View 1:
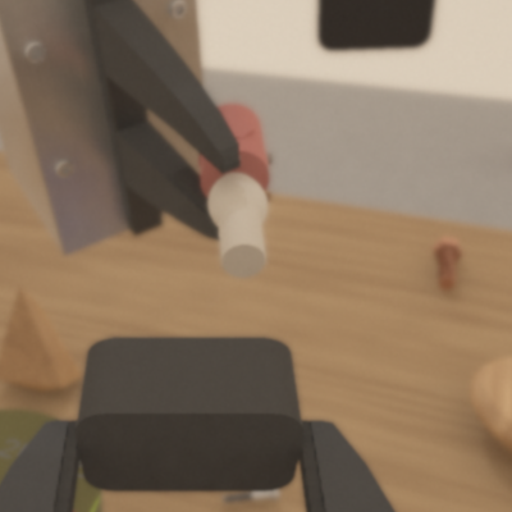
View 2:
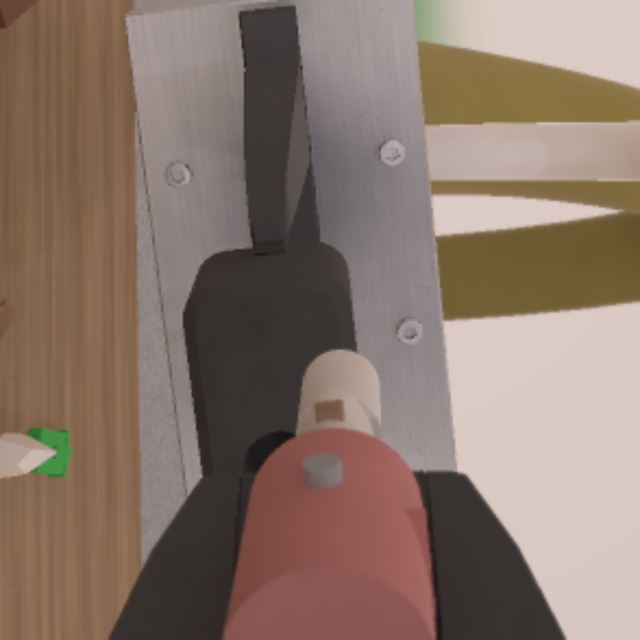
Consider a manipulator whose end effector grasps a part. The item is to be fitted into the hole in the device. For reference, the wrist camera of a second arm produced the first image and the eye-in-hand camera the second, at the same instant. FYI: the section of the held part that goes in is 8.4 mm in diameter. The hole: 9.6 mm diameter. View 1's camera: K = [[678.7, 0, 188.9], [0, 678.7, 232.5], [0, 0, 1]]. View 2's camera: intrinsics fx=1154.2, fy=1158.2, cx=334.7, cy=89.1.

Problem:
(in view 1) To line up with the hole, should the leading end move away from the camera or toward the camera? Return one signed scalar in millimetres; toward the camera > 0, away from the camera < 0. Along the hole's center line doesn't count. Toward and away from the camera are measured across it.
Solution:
-9.0
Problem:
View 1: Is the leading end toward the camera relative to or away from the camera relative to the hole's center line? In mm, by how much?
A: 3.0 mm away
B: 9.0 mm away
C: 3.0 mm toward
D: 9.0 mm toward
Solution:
D
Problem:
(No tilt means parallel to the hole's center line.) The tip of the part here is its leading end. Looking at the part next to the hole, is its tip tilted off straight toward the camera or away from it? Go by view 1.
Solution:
Its tip is tilted off toward the camera.
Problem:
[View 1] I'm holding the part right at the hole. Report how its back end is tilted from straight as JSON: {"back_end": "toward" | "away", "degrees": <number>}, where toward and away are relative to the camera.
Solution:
{"back_end": "away", "degrees": 2}
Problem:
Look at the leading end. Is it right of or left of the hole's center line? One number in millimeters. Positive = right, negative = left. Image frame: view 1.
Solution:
17.8
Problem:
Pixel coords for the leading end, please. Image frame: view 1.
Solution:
(243, 261)
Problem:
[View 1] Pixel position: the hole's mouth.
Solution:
(143, 372)
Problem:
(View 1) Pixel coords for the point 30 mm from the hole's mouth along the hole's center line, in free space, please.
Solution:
(151, 255)
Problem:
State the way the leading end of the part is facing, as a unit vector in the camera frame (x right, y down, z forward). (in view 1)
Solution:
[0.00, 0.62, -0.79]
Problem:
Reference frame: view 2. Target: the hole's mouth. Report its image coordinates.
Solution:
(280, 469)
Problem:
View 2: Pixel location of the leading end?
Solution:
(341, 385)
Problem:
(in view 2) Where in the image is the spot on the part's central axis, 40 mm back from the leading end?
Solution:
(331, 601)
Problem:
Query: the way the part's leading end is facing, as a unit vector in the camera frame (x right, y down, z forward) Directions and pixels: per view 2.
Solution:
[0.02, -0.15, 0.99]
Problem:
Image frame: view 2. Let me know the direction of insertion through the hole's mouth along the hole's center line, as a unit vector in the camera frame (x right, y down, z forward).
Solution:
[-0.01, -0.14, 0.99]
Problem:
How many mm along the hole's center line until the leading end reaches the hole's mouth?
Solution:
18.0 mm
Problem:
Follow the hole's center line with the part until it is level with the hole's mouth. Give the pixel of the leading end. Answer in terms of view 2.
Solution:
(339, 327)
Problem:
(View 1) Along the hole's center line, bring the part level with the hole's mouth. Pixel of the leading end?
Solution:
(250, 336)
